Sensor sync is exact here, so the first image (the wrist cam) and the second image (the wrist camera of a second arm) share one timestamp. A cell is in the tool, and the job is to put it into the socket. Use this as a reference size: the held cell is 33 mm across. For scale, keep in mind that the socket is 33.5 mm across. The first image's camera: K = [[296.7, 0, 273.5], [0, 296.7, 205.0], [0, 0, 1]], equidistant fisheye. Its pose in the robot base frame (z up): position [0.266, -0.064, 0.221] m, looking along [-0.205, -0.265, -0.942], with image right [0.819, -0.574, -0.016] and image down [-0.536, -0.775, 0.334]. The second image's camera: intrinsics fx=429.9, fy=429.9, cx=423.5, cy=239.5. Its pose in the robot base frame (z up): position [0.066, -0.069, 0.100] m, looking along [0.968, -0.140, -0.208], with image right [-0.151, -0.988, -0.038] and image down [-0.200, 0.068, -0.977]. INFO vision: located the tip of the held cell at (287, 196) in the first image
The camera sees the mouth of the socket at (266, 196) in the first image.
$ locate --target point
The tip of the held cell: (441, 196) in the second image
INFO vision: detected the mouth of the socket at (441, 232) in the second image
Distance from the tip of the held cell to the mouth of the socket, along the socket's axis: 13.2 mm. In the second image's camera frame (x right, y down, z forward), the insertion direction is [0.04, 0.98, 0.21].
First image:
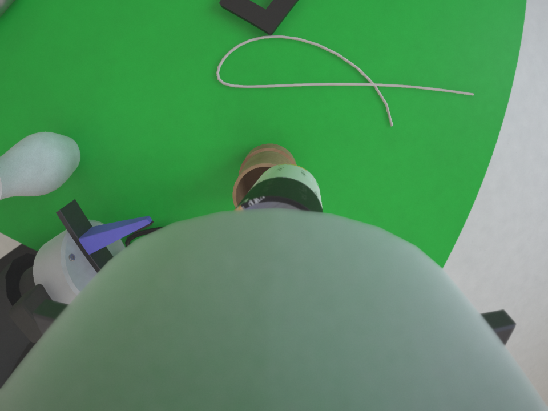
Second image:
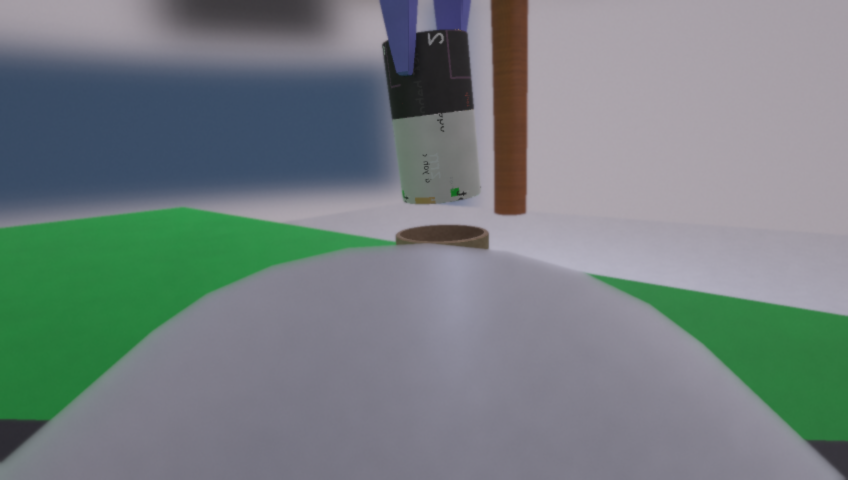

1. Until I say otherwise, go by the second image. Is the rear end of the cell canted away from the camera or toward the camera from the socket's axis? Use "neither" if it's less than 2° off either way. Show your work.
If it were straight, the cell would be seen about 84° from end-on
It's seen about 80° from end-on
Its rear end leans 84 - 80 = 4° toward the camera, so its tip points away from the camera
Final answer: toward
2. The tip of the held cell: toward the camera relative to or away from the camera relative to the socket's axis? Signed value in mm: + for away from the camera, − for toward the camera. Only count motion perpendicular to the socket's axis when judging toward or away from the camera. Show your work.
The second image: tip at (441, 196), socket at (441, 232)
The first image: tip at (287, 196), socket at (266, 196)
Let g be the gap along the axis, d the offset away from the second image's camera, and s the offset to the right in the second image
s ≈ 0.4 mm
In the second image it looks 15.2 mm out along the axis: 0.98 g + 0.19 d = 15.2
In the first image it looks 10.3 mm across the axis (right is positive): 0.85 d + 0.53 s = 10.3
Solving: g = 13.2 mm, d = 11.9 mm
Final answer: 11.9
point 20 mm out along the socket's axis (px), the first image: (264, 209)
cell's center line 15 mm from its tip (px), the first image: (284, 204)
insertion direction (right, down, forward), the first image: [0.02, -0.33, 0.94]
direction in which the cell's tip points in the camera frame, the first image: [0.11, -0.29, 0.95]
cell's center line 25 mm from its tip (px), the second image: (435, 135)
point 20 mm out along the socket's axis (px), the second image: (440, 182)
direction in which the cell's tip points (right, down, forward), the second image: [0.12, 0.96, 0.27]
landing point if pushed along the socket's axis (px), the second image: (442, 227)
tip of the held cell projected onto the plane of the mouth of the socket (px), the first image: (286, 188)
